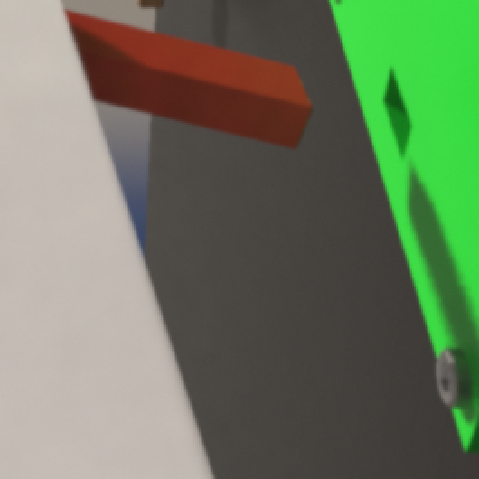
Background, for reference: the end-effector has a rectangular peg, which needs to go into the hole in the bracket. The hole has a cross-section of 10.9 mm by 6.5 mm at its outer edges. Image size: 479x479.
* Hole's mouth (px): (396, 112)
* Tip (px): (297, 107)
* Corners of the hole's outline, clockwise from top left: (391, 64), (412, 125), (402, 162), (382, 100)
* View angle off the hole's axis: 74°
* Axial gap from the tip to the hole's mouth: 12.5 mm
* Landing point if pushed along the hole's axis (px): (395, 107)
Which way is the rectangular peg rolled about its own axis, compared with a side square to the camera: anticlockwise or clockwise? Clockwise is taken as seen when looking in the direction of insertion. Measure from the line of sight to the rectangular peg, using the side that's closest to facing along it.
Clockwise
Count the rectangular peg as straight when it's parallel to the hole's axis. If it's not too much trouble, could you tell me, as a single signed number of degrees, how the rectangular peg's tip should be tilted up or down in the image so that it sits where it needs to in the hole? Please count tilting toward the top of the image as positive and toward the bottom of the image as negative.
+13°
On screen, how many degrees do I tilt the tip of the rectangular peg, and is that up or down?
13°, up
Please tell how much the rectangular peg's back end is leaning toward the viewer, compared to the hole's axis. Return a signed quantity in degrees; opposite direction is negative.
8
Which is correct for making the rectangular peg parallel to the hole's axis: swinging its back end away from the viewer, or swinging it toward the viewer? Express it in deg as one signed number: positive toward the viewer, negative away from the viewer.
-8
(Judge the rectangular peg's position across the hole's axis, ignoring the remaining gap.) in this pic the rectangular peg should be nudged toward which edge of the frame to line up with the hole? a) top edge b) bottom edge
b
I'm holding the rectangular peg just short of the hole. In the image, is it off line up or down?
up
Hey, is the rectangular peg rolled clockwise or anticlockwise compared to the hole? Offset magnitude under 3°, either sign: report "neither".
Anticlockwise
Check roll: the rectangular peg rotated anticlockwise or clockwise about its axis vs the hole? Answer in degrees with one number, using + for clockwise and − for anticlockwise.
-16
